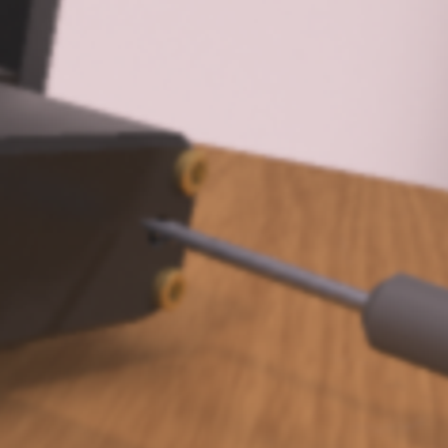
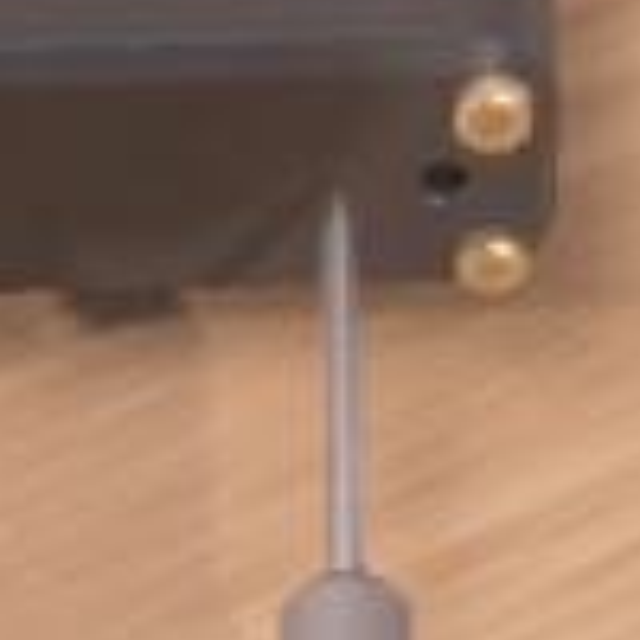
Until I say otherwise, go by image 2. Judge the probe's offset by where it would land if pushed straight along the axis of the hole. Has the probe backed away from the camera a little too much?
No
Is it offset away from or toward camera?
Toward
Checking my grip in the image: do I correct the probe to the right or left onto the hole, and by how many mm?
Right, 8.6 mm
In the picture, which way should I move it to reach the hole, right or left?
right
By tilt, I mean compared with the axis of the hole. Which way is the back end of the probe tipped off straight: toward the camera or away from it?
The back end is tipped away from the camera.
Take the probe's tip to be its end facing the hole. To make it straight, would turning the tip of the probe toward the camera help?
No
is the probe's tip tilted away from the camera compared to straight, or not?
no
